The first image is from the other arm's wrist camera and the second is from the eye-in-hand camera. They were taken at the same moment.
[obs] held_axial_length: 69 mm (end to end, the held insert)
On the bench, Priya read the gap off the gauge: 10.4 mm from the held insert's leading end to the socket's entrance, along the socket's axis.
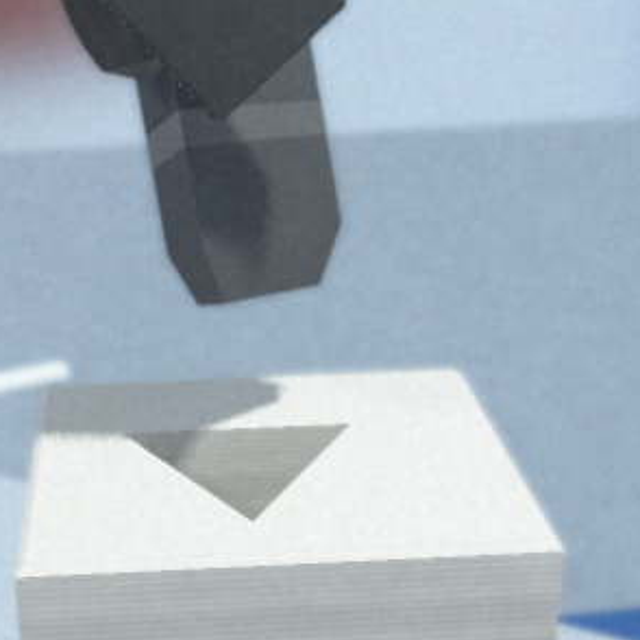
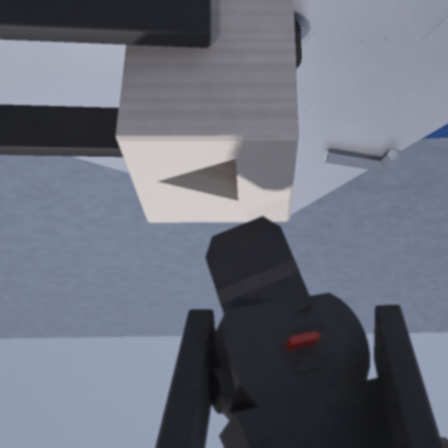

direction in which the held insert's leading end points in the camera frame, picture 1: [0.18, 0.98, 0.09]
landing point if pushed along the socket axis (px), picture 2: (241, 183)
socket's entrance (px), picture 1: (241, 456)

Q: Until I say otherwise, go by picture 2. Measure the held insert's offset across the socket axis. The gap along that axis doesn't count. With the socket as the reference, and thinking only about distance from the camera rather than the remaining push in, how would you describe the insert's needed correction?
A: Closer to the camera

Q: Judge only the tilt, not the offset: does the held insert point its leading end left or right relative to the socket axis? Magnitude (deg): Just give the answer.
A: 18 degrees left

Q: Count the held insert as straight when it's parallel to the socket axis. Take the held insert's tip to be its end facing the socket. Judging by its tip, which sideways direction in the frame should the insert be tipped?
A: Right
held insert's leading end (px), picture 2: (240, 232)
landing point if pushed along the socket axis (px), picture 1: (249, 424)
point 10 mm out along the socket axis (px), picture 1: (239, 331)
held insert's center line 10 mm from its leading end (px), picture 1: (224, 167)
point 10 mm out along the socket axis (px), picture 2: (208, 229)
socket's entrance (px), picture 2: (210, 181)

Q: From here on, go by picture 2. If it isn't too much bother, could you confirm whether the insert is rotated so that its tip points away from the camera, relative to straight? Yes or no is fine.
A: Yes

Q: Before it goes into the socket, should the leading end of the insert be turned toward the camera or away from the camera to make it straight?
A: toward
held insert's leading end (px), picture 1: (247, 298)
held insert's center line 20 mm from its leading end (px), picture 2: (276, 328)

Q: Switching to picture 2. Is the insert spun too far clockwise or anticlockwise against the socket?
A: clockwise

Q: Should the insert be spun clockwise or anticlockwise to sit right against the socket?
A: anticlockwise

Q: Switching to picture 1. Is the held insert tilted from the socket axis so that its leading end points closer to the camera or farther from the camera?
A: closer
